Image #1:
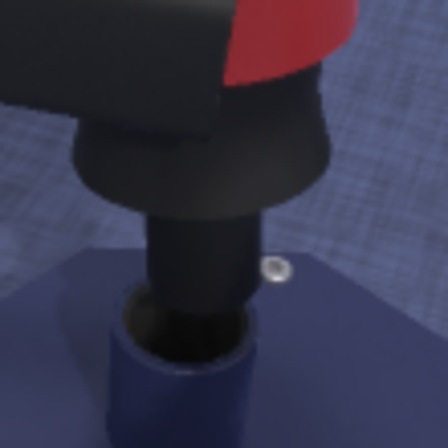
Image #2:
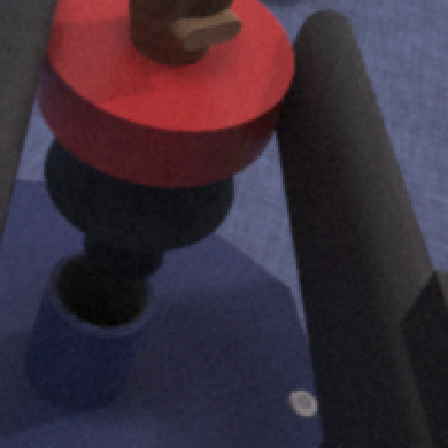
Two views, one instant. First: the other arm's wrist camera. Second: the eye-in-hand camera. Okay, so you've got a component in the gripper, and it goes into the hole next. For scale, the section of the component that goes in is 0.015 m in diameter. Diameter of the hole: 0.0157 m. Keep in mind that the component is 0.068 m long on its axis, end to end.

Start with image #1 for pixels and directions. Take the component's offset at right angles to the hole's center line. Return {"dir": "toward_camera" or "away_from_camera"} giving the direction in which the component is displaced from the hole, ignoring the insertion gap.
{"dir": "toward_camera"}
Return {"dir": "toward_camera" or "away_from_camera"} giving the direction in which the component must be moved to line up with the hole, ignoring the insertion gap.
{"dir": "away_from_camera"}
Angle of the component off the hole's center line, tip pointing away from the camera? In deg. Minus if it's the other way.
-6
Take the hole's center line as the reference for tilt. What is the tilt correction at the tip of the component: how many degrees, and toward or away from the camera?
6° away from the camera
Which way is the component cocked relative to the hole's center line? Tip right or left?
Right
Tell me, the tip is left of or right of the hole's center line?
Right
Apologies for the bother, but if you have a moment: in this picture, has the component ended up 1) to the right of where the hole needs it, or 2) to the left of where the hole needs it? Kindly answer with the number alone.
1
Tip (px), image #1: (204, 281)
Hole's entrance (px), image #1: (185, 318)
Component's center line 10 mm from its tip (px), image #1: (203, 218)
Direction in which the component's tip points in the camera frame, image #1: [0.07, 0.87, 0.49]
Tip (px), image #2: (124, 250)
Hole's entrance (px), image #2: (102, 289)
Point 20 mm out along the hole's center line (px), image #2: (129, 212)
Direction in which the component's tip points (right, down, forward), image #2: [-0.17, 0.76, 0.63]
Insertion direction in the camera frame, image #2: [-0.28, 0.80, 0.53]
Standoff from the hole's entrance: 8.8 mm
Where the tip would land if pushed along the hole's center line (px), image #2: (112, 282)
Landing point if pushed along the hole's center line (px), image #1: (199, 329)
